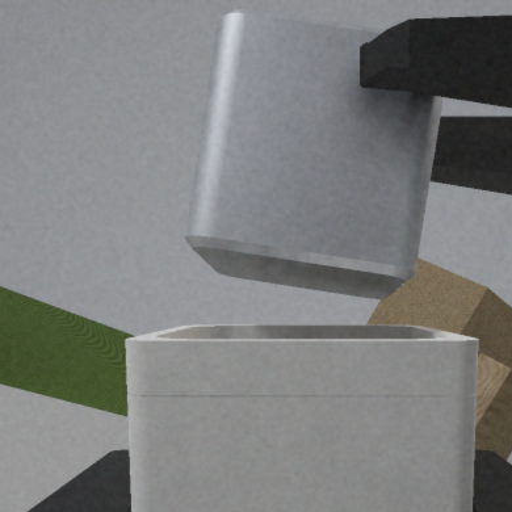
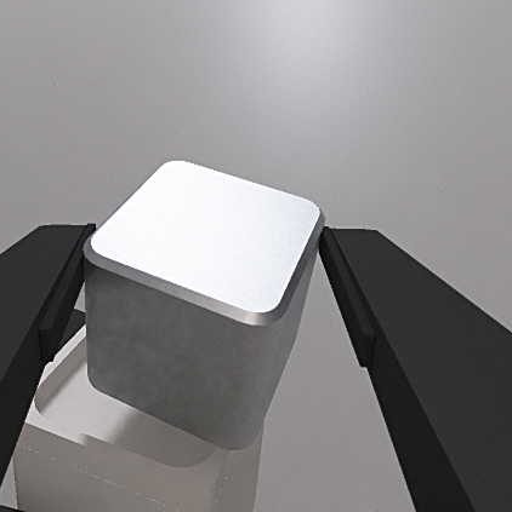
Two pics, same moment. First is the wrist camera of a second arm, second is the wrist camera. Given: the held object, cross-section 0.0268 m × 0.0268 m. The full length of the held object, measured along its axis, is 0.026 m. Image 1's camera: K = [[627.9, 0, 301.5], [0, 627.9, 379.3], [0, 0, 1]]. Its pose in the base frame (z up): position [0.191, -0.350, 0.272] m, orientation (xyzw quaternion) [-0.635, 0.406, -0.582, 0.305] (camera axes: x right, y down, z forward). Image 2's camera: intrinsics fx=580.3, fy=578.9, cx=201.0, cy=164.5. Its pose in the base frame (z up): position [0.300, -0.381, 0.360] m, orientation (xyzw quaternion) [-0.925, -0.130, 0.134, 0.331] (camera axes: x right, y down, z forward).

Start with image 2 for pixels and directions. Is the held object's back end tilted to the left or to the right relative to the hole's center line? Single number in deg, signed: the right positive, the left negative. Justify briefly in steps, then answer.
Leading end at (196, 354)
20 mm back along its center line: (208, 259)
If it were straight, that would be at (203, 244)
The difference has a component of 4.3 px to the right
At about 7.01 px/mm, that's 4.3 / 7.01 = 0.6 mm
Its back end leans asin(0.6 / 20) = 2° that way, so its leading end points to the left
Answer: +2

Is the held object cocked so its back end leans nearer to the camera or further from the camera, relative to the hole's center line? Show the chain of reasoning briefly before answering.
Leading end at (196, 354)
20 mm back along its center line: (208, 259)
If it were straight, that would be at (203, 244)
The difference has a component of 13.0 px nearer to the camera
At about 3.61 px/mm, that's 13.0 / 3.61 = 3.6 mm
Its back end leans asin(3.6 / 20) = 10° that way, so its leading end points further from the camera
Answer: nearer

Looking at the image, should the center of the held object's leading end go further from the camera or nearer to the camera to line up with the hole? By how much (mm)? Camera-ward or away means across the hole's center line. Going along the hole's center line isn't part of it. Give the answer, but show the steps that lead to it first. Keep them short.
Image 2: leading end at (196, 354), hole at (151, 374)
Image 1: leading end at (300, 276), hole at (302, 331)
Let g be the gap along the axis, d the offset away from image 2's camera, and s the offset to the right in image 2
s ≈ 7.2 mm
In image 2 it looks 2.9 mm out along the axis: 0.74 g + 0.67 d - 0.03 s = 2.9
In image 1 it looks -0.2 mm across the axis (right is positive): -0.92 d - 0.39 s = -0.2
Solving: g = 6.8 mm, d = -2.8 mm
Answer: further, 2.8 mm

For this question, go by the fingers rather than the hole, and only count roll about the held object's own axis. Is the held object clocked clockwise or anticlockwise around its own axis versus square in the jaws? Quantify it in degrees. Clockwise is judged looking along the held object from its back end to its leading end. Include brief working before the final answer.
Across its leading end, its midline runs from (128, 325) to (271, 385)
Square in the fingers, that would run from (118, 349) to (274, 359)
So it's rolled about 23° clockwise
Answer: clockwise, 23°

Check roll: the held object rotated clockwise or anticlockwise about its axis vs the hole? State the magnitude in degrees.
clockwise, 1°
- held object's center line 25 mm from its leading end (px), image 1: (330, 84)
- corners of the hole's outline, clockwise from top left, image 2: (117, 301), (264, 345), (202, 479), (18, 407)
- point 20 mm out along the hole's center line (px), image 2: (153, 271)
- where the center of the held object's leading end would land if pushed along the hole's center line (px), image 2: (195, 387)
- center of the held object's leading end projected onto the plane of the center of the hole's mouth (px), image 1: (300, 328)
